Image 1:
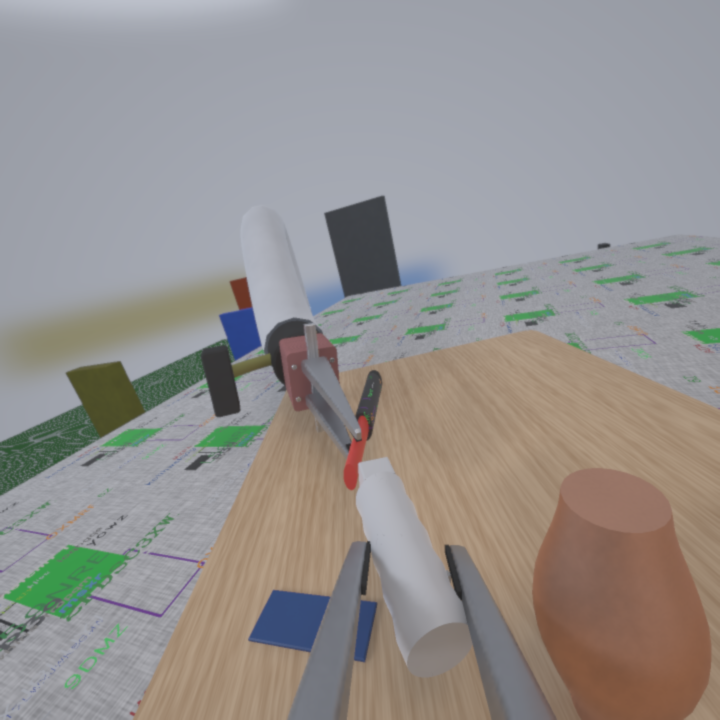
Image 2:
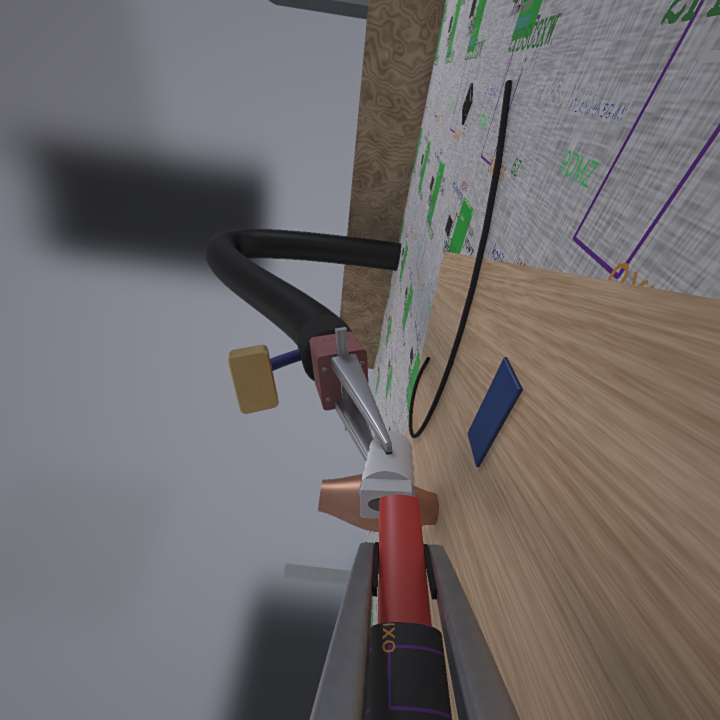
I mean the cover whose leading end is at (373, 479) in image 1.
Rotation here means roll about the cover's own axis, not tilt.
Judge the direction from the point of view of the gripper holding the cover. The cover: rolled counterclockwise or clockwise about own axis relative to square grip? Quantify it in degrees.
0 degrees
